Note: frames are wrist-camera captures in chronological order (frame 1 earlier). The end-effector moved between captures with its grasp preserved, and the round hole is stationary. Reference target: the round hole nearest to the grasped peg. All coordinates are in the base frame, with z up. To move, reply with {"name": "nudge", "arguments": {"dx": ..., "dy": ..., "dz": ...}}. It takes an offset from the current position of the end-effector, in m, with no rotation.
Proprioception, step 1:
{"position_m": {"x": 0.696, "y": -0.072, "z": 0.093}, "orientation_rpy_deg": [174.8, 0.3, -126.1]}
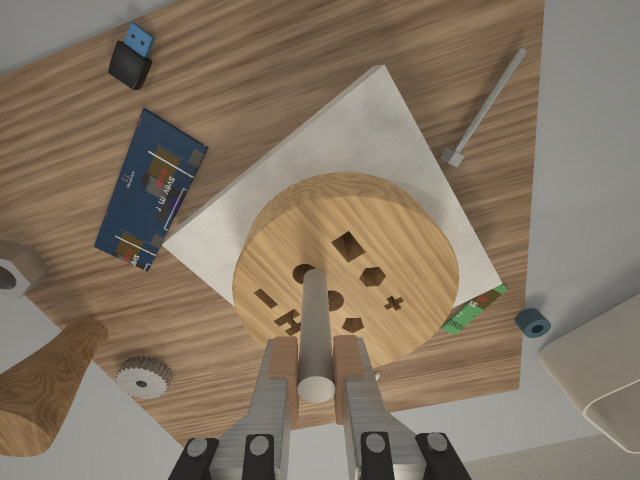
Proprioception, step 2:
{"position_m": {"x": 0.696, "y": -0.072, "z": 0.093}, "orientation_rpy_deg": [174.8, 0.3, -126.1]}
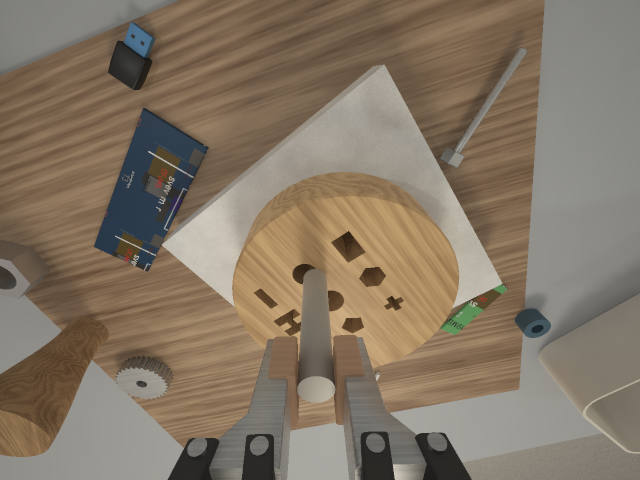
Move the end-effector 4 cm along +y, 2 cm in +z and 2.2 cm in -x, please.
{"name": "nudge", "arguments": {"dx": -0.022, "dy": 0.040, "dz": 0.020}}
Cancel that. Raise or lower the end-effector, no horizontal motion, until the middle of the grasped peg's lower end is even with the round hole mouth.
{"name": "nudge", "arguments": {"dx": 0.000, "dy": 0.000, "dz": -0.001}}
